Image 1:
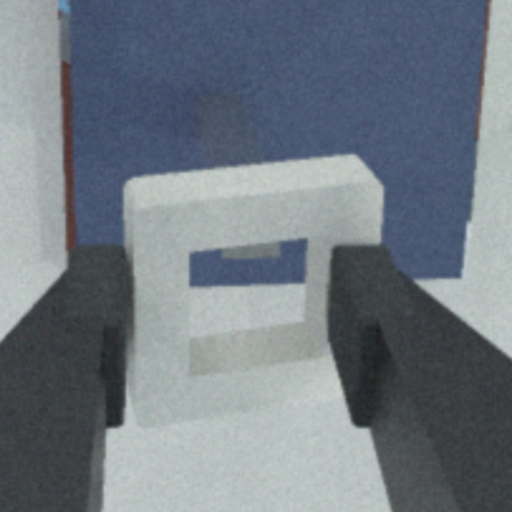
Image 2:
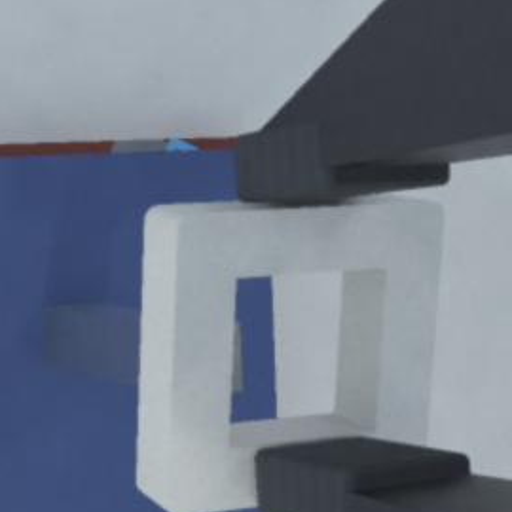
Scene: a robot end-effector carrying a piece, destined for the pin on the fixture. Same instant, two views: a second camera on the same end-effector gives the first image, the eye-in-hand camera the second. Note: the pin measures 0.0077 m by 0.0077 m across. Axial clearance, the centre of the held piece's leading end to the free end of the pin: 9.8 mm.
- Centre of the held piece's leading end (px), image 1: (242, 272)
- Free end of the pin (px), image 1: (251, 232)
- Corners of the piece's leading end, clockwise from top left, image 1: (123, 177), (360, 152), (347, 356), (126, 389)
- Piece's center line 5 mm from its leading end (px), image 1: (254, 298)
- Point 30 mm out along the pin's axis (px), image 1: (298, 397)
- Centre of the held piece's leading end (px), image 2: (268, 341)
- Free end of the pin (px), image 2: (210, 359)
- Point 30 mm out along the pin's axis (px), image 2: (404, 394)
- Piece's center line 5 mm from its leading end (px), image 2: (298, 353)
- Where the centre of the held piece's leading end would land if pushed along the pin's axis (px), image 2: (215, 333)
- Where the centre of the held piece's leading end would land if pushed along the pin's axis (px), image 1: (230, 227)

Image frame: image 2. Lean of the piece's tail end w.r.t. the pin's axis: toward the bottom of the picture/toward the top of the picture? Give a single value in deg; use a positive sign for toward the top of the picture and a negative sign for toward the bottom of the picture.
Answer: -9

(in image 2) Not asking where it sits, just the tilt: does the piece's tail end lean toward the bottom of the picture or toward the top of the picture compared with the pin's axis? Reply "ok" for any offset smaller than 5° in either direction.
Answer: Down

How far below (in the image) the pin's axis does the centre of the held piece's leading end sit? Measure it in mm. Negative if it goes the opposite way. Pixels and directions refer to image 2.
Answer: -2.8

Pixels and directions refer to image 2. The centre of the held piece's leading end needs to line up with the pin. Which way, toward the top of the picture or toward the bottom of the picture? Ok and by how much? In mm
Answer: Down, 2.8 mm

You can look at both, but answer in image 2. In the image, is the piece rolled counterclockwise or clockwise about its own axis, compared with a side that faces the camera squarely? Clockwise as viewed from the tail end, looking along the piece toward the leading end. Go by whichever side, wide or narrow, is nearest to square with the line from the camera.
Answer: Counterclockwise

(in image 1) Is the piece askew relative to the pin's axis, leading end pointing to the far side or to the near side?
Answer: Near side

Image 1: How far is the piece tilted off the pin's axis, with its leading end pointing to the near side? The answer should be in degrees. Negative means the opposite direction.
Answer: 3
